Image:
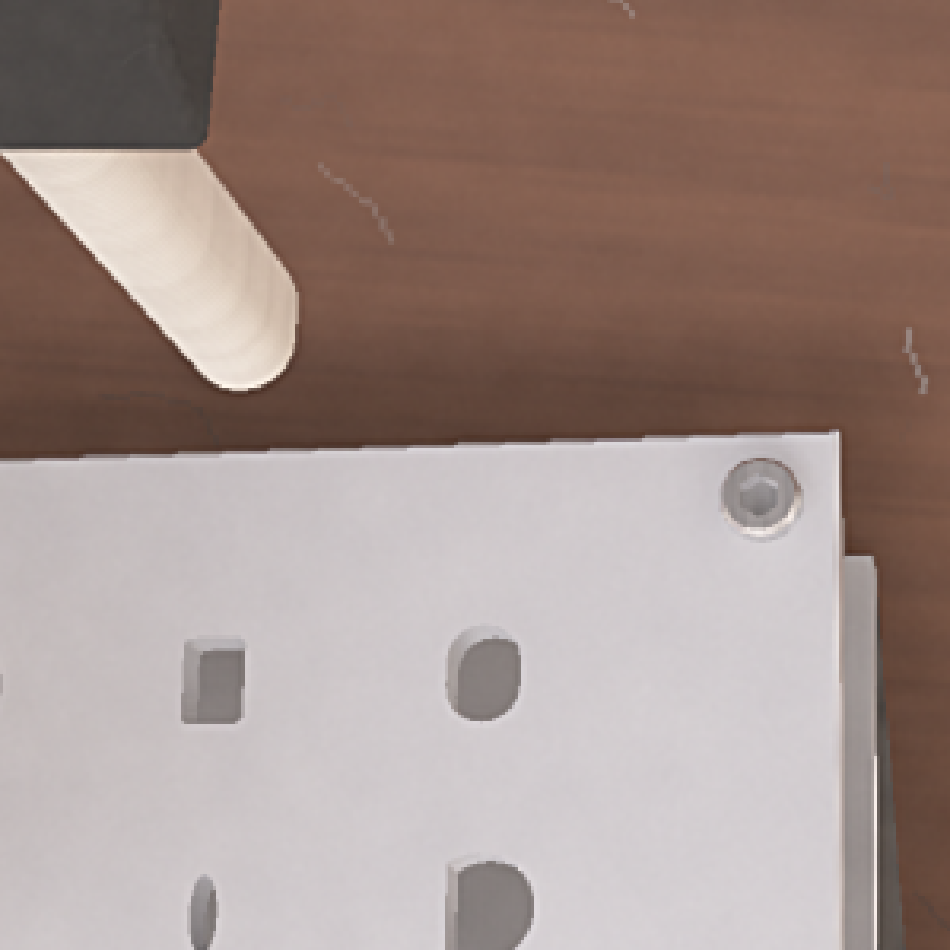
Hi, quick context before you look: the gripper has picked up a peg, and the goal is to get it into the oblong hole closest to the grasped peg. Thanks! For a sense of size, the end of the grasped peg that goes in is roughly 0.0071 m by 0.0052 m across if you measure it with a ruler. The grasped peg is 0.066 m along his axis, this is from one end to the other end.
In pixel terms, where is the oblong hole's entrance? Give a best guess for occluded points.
[483, 673]

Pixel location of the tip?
[244, 322]

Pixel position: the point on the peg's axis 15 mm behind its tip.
[120, 171]

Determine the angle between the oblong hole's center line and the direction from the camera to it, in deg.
22°

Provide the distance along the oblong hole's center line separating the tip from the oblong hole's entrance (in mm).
55.0 mm

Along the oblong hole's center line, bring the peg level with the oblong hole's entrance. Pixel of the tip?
[507, 650]

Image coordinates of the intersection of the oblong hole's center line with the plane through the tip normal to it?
[208, 354]

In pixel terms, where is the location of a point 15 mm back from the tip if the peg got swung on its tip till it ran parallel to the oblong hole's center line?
[125, 173]

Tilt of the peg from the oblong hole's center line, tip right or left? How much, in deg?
Right, 1°

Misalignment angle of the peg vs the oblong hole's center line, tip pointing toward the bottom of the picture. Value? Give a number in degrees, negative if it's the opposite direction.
0

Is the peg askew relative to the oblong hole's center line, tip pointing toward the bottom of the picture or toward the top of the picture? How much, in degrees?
0°

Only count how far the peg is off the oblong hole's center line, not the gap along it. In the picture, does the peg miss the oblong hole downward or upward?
It misses upward in the picture.

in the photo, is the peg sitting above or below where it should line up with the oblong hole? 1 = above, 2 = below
1
